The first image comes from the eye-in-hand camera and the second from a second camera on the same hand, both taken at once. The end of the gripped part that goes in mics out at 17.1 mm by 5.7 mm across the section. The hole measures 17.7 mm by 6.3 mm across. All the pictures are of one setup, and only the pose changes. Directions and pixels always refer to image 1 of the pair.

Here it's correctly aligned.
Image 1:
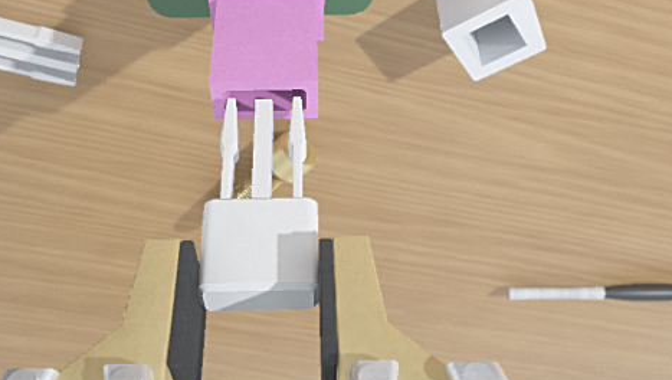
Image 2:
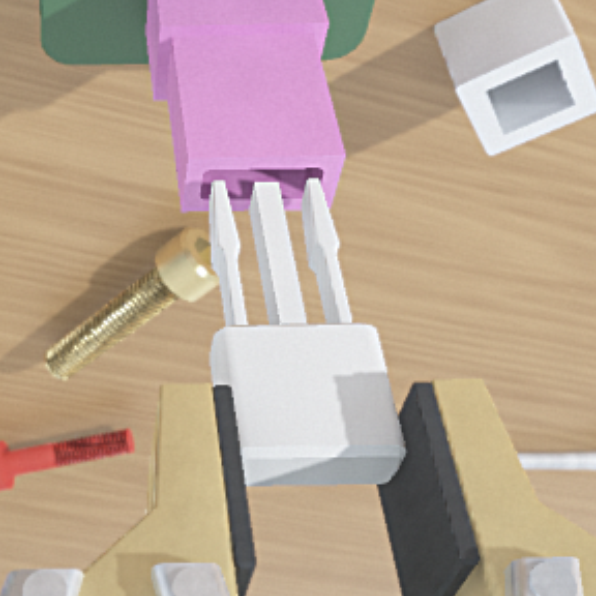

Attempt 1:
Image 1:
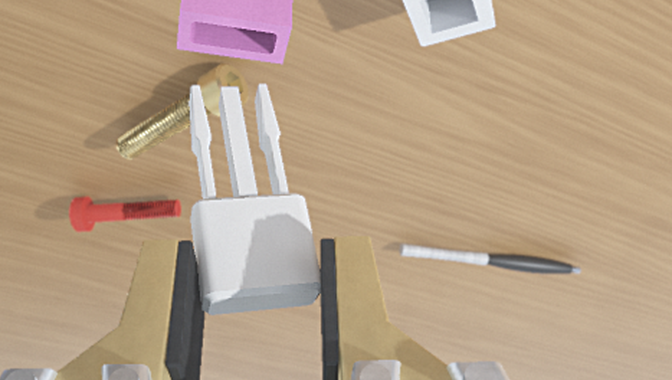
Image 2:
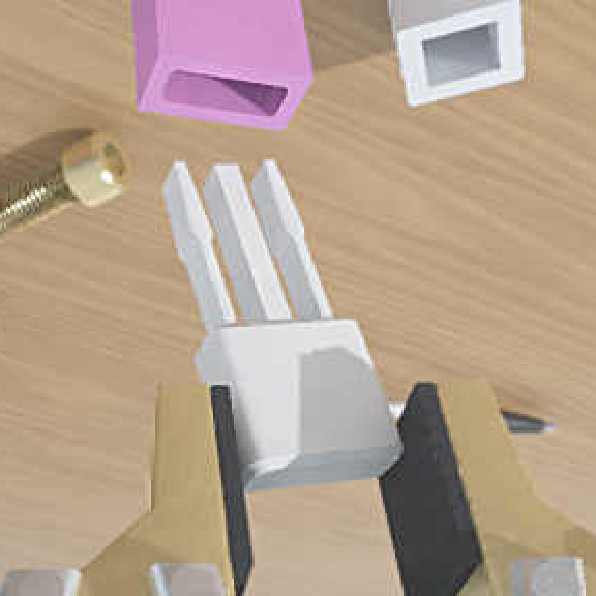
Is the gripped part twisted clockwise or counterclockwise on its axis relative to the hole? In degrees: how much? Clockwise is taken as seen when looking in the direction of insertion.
Counterclockwise, 0.3°

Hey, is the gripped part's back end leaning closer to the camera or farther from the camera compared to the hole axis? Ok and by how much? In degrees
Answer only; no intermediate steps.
Farther, 0.5°

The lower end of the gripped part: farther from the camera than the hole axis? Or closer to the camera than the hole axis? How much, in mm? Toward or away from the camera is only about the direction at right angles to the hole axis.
Farther, 5.3 mm
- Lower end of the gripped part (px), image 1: (227, 94)
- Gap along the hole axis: 10.6 mm

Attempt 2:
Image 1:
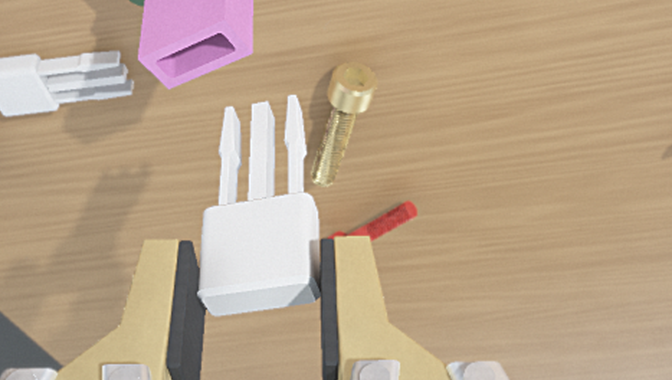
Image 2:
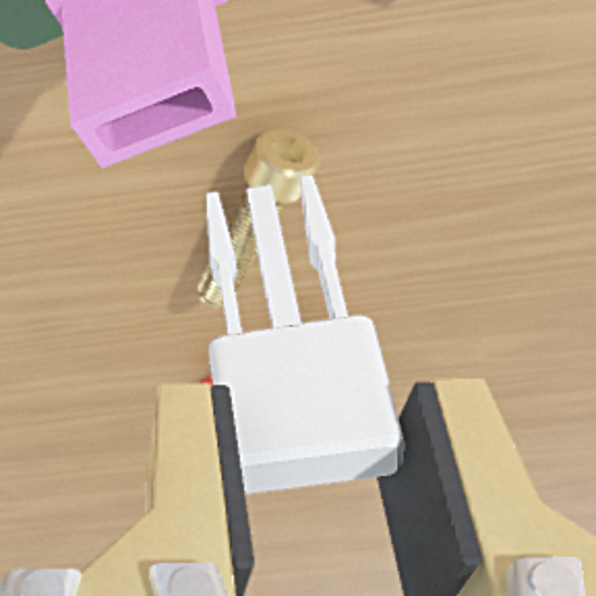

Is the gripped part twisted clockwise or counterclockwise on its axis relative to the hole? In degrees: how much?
Clockwise, 14.8°

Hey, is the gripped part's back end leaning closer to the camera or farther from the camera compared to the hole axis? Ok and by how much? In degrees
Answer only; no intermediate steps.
Closer, 4.2°

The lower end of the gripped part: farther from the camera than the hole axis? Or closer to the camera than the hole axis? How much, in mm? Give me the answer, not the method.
Farther, 1.6 mm
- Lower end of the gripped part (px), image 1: (263, 110)
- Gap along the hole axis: 13.6 mm
